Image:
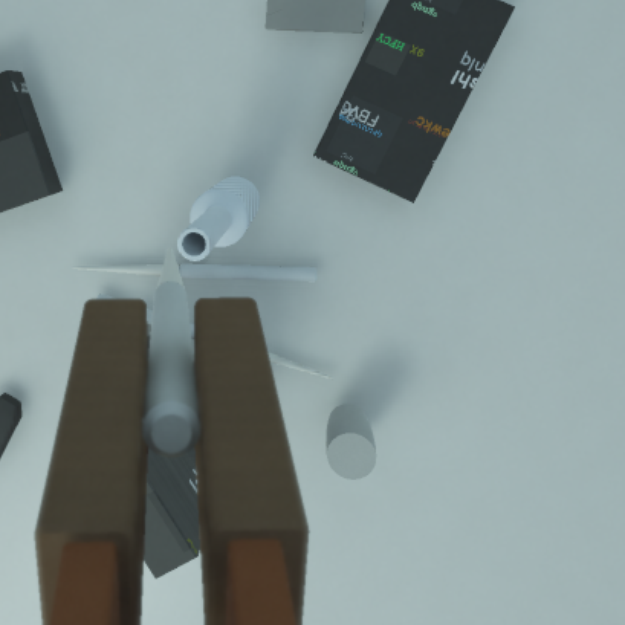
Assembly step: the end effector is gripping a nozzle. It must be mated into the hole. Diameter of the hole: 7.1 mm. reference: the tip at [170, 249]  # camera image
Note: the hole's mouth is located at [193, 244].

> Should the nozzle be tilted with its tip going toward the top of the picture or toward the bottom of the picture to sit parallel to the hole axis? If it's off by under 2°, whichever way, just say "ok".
ok

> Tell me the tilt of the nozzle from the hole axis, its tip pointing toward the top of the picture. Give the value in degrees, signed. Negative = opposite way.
-1

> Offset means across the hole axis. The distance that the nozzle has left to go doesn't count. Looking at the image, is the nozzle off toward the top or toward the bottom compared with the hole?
It's off toward the top of the image.

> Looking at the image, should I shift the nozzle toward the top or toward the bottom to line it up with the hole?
Shift it toward the bottom of the image.

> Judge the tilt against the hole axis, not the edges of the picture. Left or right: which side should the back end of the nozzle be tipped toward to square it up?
Left

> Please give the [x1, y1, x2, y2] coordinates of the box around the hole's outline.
[182, 232, 205, 256]

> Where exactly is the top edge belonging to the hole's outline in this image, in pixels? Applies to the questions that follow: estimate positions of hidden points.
[193, 232]

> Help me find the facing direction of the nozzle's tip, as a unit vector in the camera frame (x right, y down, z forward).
[-0.02, -0.07, 1.00]

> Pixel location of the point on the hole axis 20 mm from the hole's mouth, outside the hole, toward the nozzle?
[181, 257]

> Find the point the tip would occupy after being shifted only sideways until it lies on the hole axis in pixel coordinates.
[176, 262]

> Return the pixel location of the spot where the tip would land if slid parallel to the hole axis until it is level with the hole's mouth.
[188, 233]
